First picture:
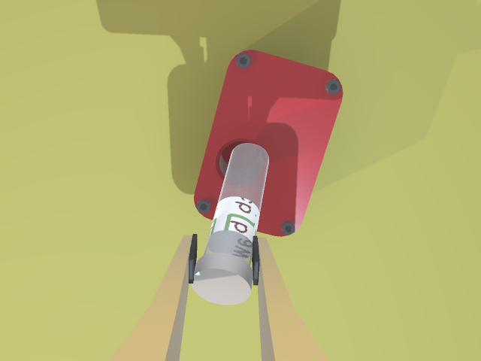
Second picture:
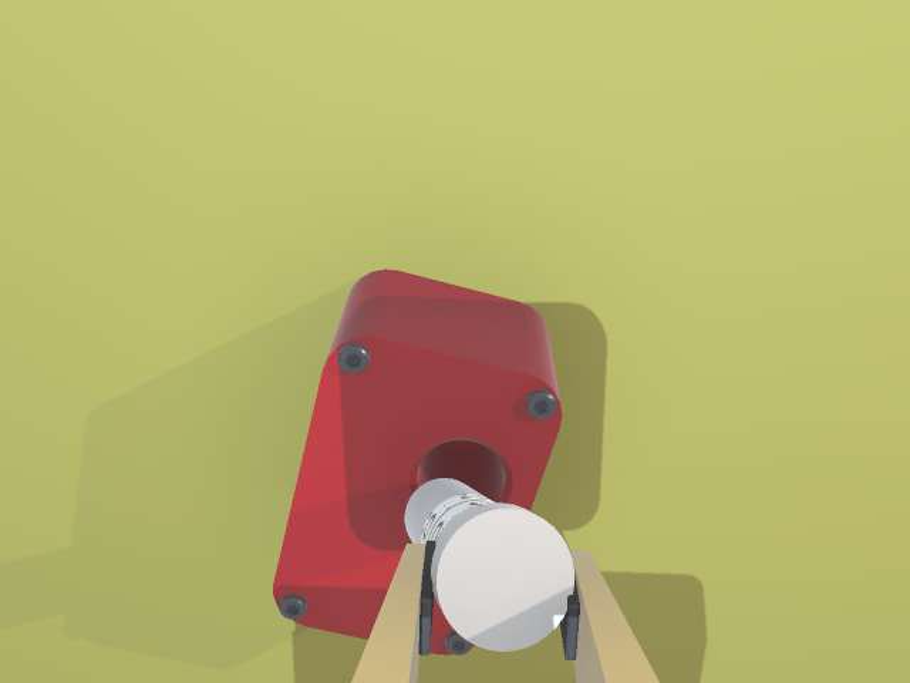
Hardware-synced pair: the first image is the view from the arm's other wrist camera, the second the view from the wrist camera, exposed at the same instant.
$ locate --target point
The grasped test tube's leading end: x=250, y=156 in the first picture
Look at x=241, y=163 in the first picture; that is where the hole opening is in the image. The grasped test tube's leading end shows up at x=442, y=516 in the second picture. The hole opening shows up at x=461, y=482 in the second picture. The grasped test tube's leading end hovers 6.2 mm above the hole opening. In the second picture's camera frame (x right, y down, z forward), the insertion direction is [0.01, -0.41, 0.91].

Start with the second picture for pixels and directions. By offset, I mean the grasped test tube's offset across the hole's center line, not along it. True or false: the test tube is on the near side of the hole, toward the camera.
False

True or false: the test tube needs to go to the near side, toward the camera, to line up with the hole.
True

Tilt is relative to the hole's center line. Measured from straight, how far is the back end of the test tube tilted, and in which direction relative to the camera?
28.2°, toward the camera

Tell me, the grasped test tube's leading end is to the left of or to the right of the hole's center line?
left

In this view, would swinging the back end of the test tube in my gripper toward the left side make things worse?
No

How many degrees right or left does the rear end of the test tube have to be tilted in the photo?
8.5° left.

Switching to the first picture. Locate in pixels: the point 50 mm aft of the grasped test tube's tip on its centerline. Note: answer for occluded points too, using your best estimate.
x=229, y=249

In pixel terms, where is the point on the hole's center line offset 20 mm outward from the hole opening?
x=242, y=174

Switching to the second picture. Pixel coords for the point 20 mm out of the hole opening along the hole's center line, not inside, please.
x=459, y=540

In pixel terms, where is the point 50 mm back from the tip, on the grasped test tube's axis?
x=486, y=559

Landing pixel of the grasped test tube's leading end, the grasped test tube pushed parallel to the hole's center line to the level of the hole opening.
x=443, y=499

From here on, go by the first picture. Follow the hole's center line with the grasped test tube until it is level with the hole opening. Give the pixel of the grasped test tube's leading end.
x=249, y=153
